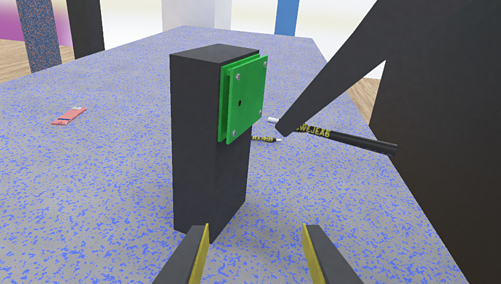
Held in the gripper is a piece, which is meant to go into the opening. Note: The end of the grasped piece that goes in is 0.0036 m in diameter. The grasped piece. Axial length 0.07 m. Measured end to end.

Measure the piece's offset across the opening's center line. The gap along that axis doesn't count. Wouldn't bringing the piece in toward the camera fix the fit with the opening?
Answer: No
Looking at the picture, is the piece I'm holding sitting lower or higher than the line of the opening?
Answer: lower
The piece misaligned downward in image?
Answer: Yes
